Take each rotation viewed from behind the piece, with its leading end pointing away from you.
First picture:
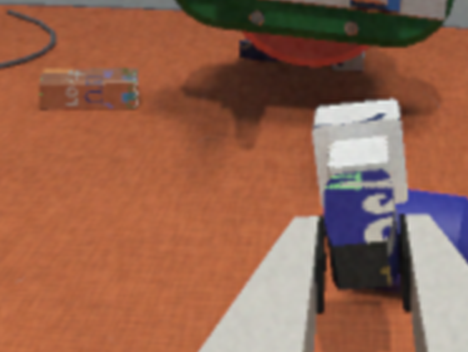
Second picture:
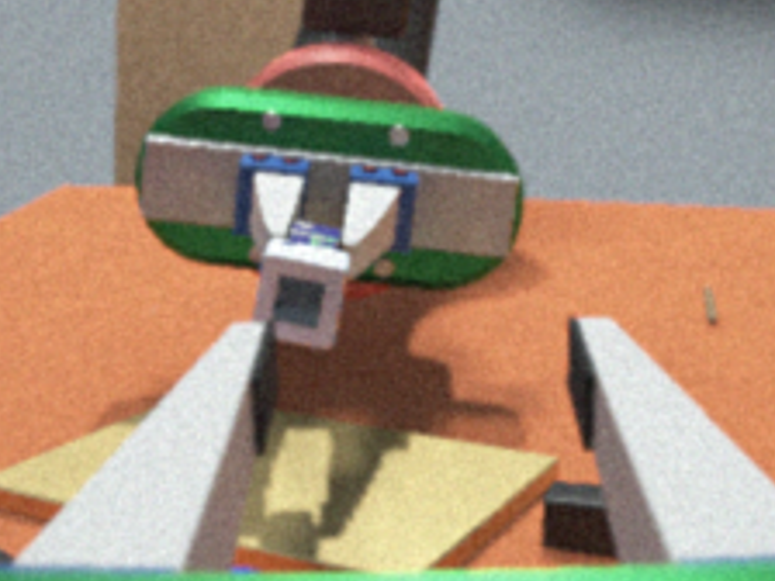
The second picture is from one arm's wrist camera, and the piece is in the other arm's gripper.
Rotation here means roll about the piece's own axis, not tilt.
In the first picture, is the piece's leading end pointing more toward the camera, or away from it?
away
